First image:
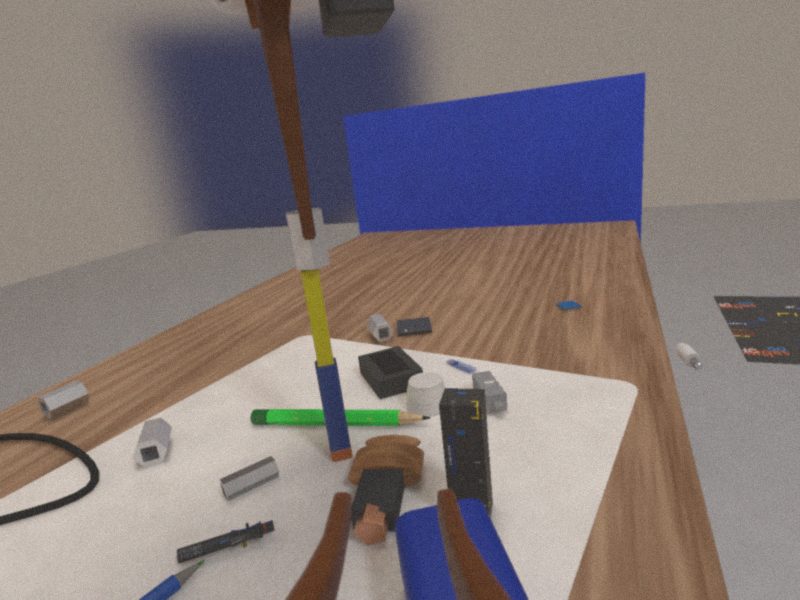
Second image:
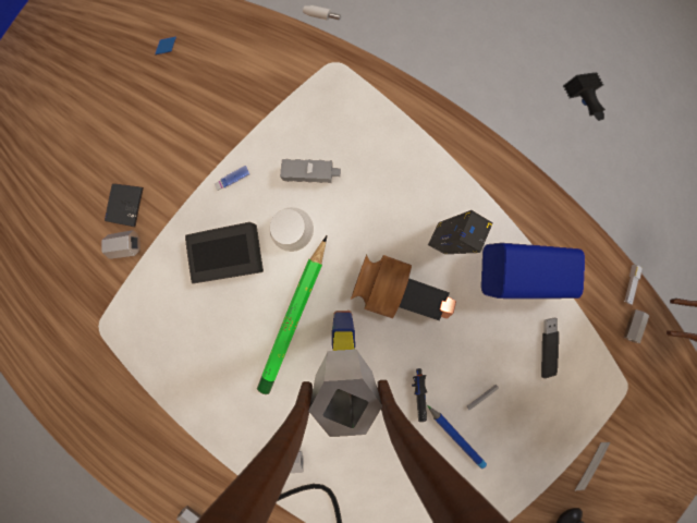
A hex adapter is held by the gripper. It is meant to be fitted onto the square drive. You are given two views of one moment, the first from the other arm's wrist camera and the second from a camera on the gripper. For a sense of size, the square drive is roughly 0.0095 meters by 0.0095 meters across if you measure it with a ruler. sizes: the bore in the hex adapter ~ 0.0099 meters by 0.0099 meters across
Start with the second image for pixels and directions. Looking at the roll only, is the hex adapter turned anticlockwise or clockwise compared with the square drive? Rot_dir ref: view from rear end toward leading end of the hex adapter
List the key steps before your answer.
Across its leading end, its midline runs from (321, 363) to (365, 382)
Matched to the square drive, that would run from (319, 373) to (368, 372)
So it's rolled about 27° clockwise
Final answer: Clockwise

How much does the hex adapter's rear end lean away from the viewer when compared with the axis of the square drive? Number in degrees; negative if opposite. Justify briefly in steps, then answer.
Leading end at (343, 373)
30 mm back along its center line: (345, 409)
If it were straight, that would be at (344, 409)
The difference has a component of 0.1 px away from the viewer
At about 3.12 px/mm, that's 0.1 / 3.12 = 0.0 mm
Its rear end leans asin(0.0 / 30) = 0° that way
Final answer: 0
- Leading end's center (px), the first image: (312, 265)
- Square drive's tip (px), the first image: (309, 268)
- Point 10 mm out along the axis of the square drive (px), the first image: (306, 251)
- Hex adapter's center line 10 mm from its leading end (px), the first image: (309, 247)
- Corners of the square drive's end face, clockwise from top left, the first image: (300, 268), (317, 265), (318, 269), (300, 272)
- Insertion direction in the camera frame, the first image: [0.11, 0.95, 0.30]
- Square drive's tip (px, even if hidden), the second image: (344, 377)
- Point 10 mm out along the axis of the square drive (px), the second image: (344, 387)
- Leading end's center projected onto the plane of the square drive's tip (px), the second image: (343, 371)
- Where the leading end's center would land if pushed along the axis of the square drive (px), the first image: (313, 268)
